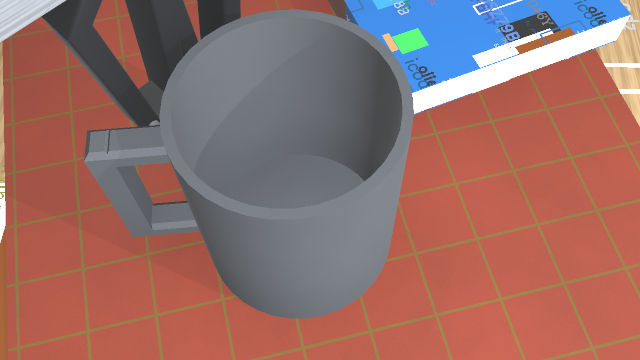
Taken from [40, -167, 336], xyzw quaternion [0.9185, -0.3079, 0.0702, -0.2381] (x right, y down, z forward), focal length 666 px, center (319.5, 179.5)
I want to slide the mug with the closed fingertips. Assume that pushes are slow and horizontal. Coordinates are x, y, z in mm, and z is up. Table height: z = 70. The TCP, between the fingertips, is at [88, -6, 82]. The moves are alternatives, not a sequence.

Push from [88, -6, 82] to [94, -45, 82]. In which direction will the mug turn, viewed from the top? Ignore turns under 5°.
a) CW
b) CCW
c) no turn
c

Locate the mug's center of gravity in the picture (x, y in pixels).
[279, 187]

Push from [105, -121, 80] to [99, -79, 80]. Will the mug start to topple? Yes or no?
No
